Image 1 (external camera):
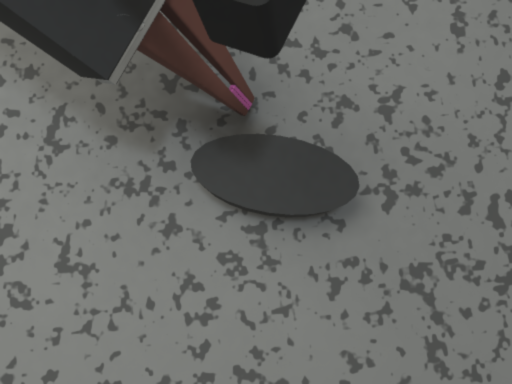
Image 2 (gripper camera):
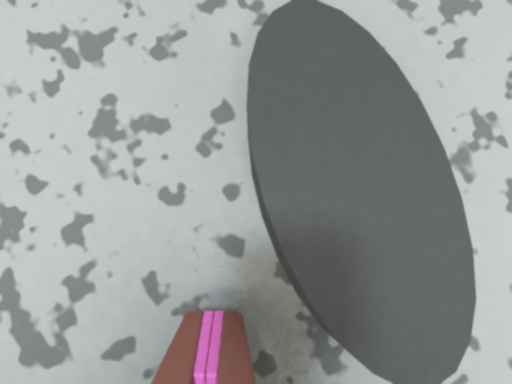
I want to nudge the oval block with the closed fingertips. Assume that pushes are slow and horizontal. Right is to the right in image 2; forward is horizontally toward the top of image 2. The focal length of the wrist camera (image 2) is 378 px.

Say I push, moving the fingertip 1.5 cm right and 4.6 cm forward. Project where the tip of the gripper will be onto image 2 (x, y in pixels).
[268, 147]

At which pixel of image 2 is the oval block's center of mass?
[343, 185]

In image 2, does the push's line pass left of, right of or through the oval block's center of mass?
Left of it

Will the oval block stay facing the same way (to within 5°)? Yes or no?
No
